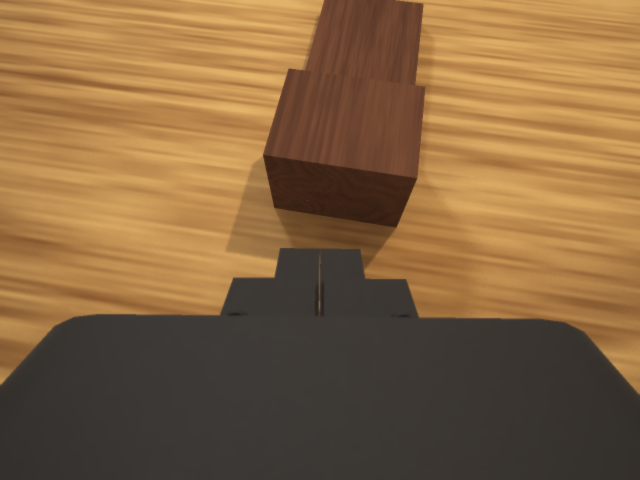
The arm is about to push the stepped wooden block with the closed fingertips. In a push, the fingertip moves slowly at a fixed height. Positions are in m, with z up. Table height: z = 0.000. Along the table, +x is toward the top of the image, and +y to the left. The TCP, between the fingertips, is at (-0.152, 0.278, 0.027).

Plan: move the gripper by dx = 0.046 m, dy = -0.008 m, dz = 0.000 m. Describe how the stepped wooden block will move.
It slides along with almost no turn.
